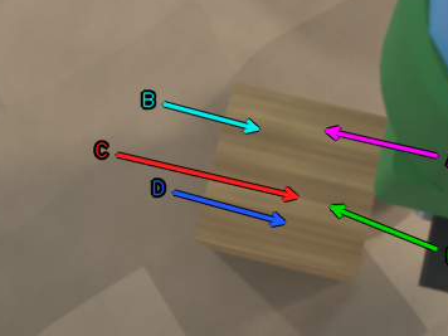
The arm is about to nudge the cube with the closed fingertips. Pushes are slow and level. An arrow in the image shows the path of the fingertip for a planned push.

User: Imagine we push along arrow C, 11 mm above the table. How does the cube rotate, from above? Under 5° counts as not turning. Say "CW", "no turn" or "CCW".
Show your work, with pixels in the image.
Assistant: The push goes from (118, 154) to (295, 196).
In the image, it goes mostly right.
The center of mass is at (293, 189). Projected to the push's height, it's at (293, 195).
The push's line passes through the center of mass.
Pushing right, through the center of mass, slides it with almost no turn.
Answer: no turn
